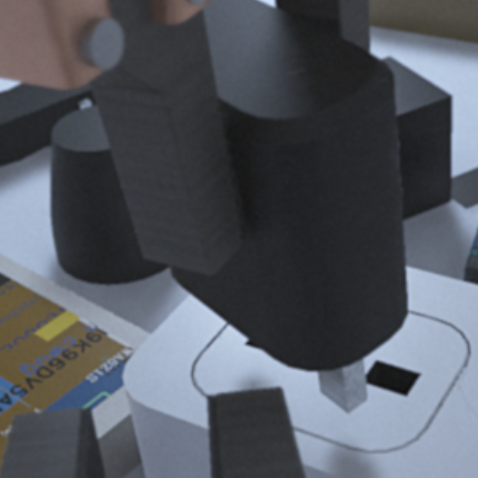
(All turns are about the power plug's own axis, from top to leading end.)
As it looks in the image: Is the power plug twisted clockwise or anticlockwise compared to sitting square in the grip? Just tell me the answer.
clockwise

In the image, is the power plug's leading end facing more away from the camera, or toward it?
away
